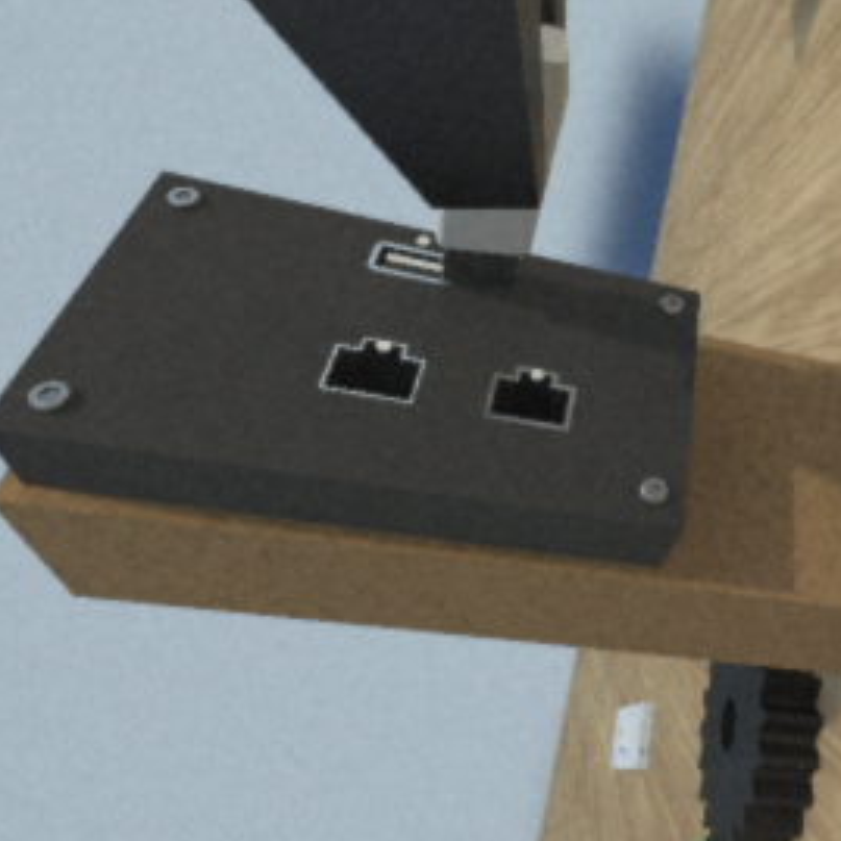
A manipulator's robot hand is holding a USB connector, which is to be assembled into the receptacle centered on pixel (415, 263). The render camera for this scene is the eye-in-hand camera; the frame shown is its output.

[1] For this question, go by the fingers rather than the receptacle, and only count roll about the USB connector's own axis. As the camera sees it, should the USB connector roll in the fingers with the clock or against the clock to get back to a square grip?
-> with the clock
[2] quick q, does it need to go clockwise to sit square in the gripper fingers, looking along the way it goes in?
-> yes
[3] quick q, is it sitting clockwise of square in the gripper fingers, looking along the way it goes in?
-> no
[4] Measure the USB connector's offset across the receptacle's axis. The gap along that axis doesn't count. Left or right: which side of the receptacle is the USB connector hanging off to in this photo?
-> right
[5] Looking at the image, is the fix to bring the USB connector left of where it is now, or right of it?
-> The fix is to bring it left.
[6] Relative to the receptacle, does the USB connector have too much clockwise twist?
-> No.
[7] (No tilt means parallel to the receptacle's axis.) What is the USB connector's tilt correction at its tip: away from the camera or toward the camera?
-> The tip needs 5° toward the camera.
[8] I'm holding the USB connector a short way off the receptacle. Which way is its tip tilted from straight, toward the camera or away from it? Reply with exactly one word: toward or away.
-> away
